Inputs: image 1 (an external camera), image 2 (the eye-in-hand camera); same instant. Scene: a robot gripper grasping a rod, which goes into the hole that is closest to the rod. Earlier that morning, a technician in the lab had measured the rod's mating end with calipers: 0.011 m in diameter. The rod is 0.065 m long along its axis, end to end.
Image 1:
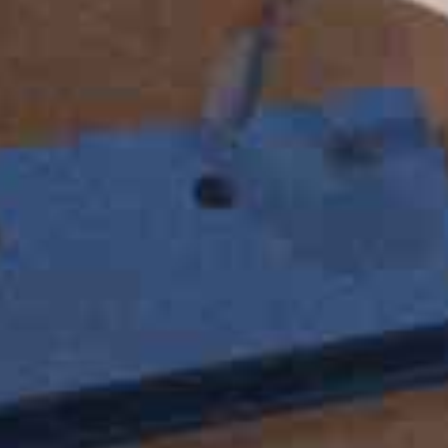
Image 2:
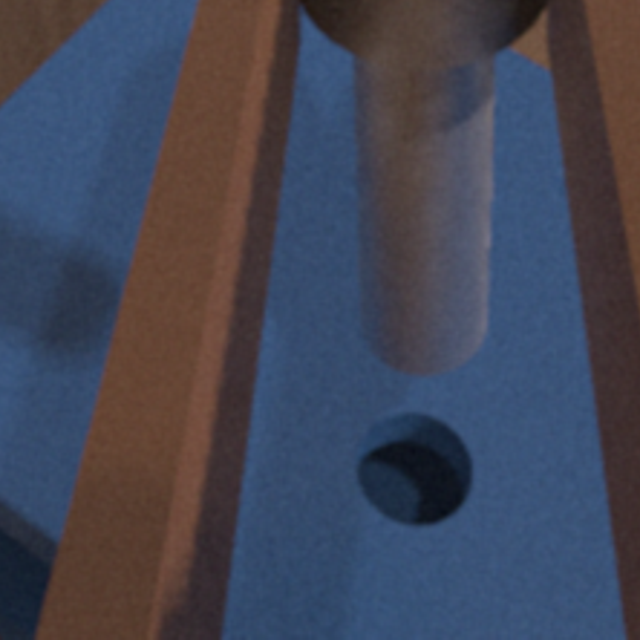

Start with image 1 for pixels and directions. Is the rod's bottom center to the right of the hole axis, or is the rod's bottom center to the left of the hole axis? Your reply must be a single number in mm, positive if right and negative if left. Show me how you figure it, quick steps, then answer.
Bottom at (228, 114), hole at (215, 191)
Gap along the axis ≈ 26.2 mm
Pushed straight in, it lands at (223, 184)
Its miss has a component of 6.9 px right
Scale that way ≈ 4.08 px/mm
Offset = 6.9 / 4.08 = 1.7 mm
=> 1.7

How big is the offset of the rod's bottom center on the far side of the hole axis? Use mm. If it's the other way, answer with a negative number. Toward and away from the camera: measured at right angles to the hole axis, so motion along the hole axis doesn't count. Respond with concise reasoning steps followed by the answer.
Image 1: bottom at (228, 114), hole at (215, 191)
Image 2: bottom at (423, 319), hole at (414, 468)
Let g be the gap along the axis, d the offset away from image 1's camera, and s the offset to the right in image 1
s ≈ 1.7 mm
In image 1 it looks 18.4 mm out along the axis: 0.63 g + 0.78 d = 18.4
In image 2 it looks 11.6 mm out along the axis: 0.48 g - 0.73 d + 0.49 s = 11.6
Solving: g = 26.2 mm, d = 2.5 mm
=> 2.5

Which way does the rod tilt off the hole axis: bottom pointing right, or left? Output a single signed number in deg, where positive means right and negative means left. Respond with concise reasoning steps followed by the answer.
Bottom at (228, 114)
20 mm back along its center line: (244, 54)
If it were straight, that would be at (232, 57)
The difference has a component of 11.7 px right
At about 4.35 px/mm, that's 11.7 / 4.35 = 2.7 mm
Its back end leans asin(2.7 / 20) = 8° that way, so its bottom points left
=> -8
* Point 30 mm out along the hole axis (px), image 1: (221, 111)
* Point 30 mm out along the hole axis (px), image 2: (464, 294)
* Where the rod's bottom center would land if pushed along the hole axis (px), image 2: (383, 469)

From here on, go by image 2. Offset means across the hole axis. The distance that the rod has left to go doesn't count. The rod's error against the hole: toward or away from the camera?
Toward

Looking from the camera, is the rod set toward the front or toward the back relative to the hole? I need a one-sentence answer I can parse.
It is set toward the front.
